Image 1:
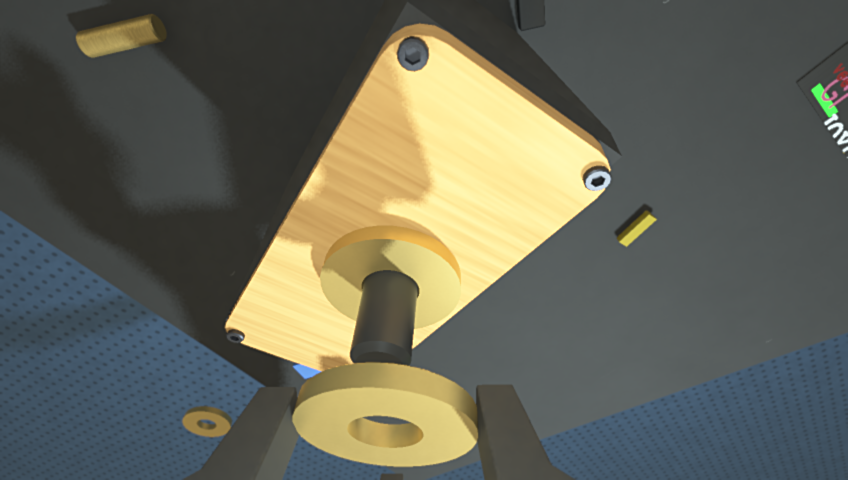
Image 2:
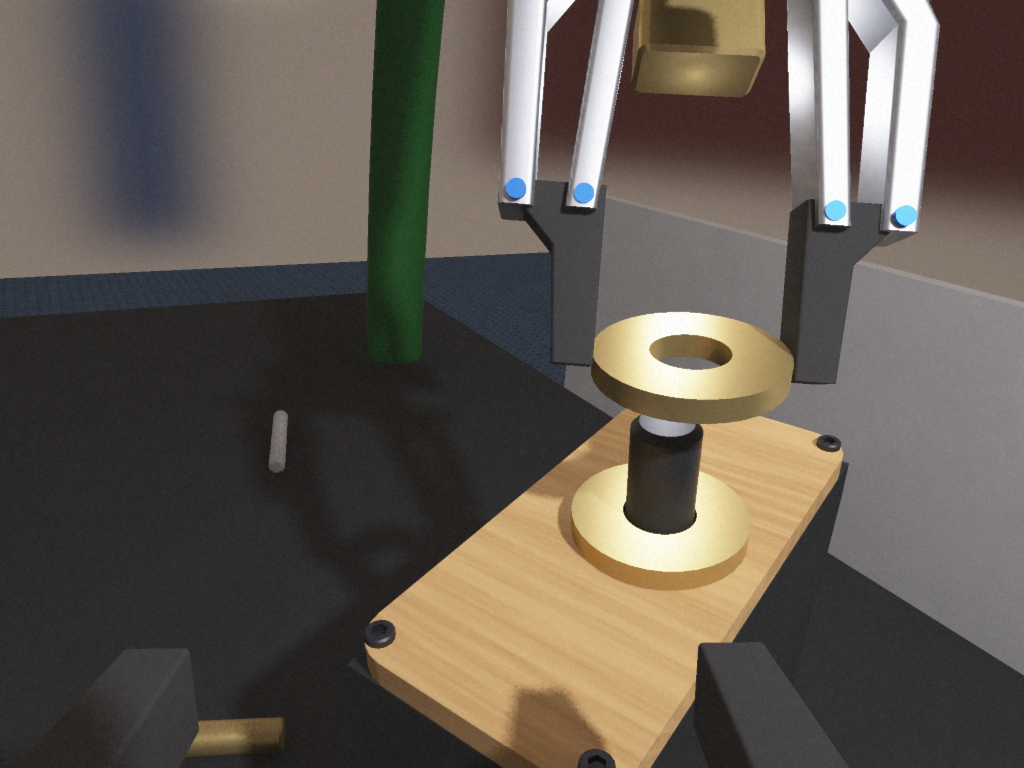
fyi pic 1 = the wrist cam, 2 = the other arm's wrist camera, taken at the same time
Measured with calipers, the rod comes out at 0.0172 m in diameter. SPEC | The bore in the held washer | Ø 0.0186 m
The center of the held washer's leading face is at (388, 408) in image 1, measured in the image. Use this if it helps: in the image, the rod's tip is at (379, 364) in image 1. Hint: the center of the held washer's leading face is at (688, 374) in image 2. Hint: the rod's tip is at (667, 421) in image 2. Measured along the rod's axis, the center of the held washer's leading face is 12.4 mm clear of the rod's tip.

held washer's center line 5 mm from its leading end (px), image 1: (385, 428)
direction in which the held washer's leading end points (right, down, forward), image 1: [0.06, -0.69, 0.72]
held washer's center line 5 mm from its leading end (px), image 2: (690, 355)
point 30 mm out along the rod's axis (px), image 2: (677, 304)
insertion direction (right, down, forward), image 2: [0.02, 0.88, 0.47]
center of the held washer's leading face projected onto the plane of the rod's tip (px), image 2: (683, 420)
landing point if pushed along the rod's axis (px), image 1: (393, 364)
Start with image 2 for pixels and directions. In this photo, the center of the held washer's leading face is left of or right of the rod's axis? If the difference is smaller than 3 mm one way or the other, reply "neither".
right
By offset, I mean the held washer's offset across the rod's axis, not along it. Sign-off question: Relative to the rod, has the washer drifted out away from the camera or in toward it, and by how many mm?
Out away from the camera, 1.2 mm
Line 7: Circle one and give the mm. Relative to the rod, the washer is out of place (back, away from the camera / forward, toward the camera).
Back, away from the camera, 1.2 mm
